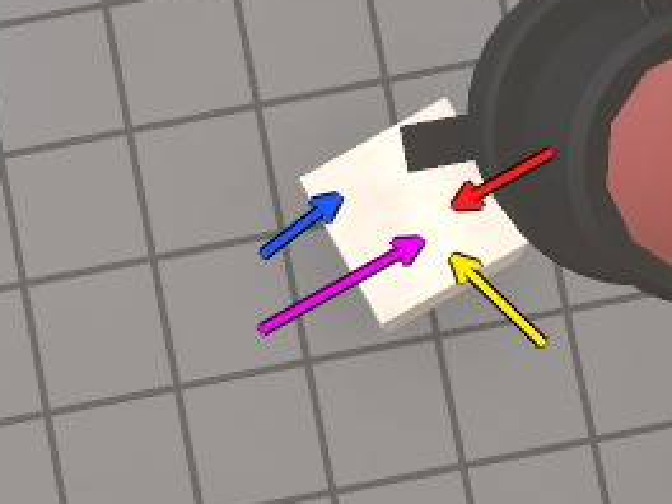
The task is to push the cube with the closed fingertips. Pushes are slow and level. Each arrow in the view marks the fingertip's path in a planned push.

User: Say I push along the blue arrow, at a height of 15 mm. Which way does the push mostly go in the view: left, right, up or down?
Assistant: right

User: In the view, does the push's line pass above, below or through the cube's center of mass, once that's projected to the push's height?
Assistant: Above it

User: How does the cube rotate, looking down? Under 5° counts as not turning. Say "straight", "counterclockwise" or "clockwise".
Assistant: clockwise
